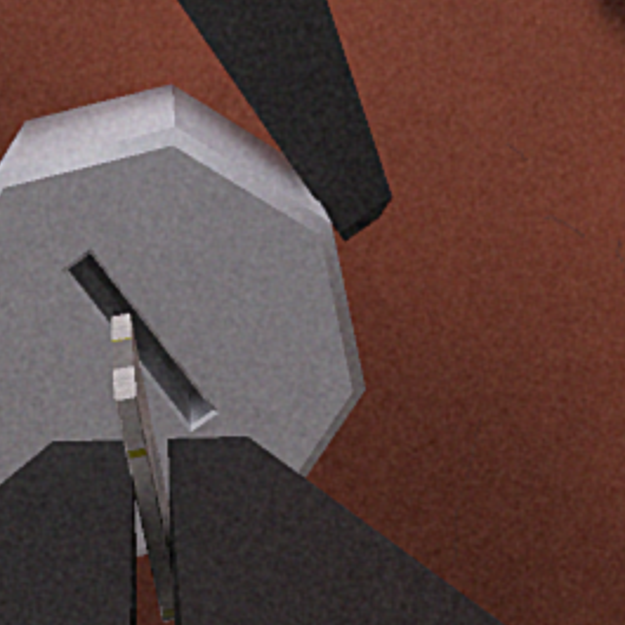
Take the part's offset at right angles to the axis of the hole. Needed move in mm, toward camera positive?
5.2 mm
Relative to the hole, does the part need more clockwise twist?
No.
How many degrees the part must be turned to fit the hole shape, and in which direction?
26° counterclockwise
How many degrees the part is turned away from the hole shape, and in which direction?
26° clockwise
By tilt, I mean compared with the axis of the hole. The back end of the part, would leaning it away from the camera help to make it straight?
Yes
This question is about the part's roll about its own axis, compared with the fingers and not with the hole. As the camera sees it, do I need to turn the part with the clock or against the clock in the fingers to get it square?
with
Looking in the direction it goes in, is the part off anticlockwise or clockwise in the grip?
anticlockwise
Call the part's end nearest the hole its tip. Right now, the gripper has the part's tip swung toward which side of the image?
Left
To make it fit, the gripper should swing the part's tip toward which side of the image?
Right
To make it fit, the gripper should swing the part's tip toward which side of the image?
Right
